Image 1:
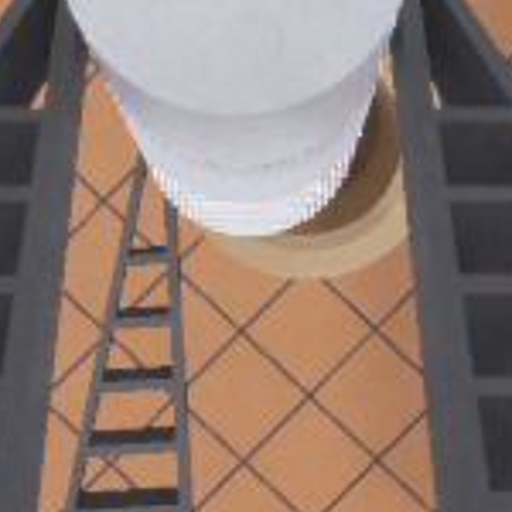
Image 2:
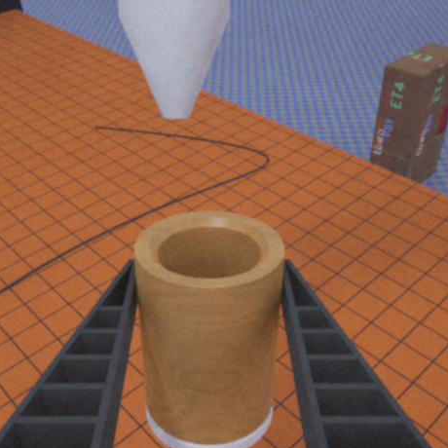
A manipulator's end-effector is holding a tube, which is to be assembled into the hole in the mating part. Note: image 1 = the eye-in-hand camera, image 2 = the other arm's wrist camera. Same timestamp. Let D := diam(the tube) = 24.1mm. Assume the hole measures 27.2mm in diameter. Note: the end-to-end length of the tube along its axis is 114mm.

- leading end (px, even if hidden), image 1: [251, 152]
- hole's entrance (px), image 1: [306, 138]
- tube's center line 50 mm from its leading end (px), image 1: [246, 88]
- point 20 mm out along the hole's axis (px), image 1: [310, 147]
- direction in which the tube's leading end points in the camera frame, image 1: [-0.01, 0.27, 0.96]
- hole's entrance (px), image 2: [209, 245]
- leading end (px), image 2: [176, 117]
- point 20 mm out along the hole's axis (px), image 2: [209, 173]
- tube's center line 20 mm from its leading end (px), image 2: [174, 25]
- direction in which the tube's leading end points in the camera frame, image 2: [0.00, 0.95, 0.32]
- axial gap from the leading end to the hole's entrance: 34 mm
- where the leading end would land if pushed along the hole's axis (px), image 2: [179, 243]
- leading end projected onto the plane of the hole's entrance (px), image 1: [251, 136]
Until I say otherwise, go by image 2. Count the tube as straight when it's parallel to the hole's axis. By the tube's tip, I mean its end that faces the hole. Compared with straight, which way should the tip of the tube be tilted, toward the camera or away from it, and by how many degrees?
Away from the camera, 11°
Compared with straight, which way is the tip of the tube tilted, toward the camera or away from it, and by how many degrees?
Toward the camera, 11°
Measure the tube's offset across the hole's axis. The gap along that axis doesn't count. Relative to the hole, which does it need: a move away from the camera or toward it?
toward
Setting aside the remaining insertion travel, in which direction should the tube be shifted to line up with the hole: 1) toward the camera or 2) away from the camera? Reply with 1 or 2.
1
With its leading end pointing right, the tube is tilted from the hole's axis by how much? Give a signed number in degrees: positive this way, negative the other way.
0
